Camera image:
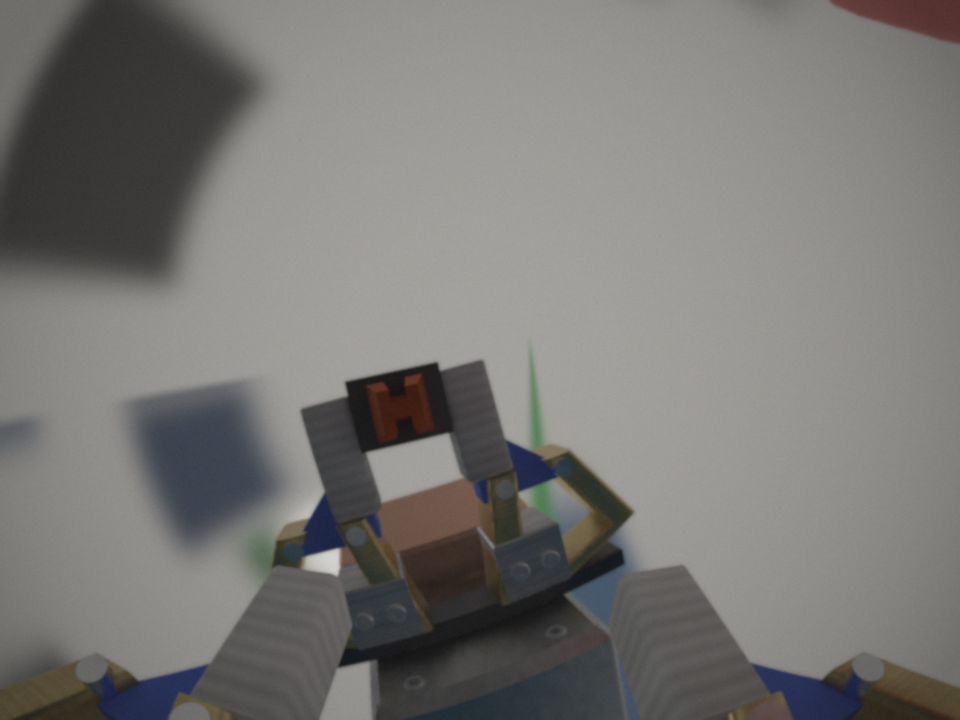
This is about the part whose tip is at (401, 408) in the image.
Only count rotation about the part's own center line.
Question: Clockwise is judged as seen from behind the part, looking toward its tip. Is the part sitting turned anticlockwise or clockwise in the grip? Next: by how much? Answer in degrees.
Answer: 3° anticlockwise
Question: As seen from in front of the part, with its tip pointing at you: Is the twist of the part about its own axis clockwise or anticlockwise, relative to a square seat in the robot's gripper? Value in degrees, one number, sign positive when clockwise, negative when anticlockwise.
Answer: 3
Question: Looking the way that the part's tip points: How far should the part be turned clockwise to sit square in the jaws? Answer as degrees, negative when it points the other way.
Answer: 3
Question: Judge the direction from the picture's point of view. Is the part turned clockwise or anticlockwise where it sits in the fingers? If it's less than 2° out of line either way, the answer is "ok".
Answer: Clockwise
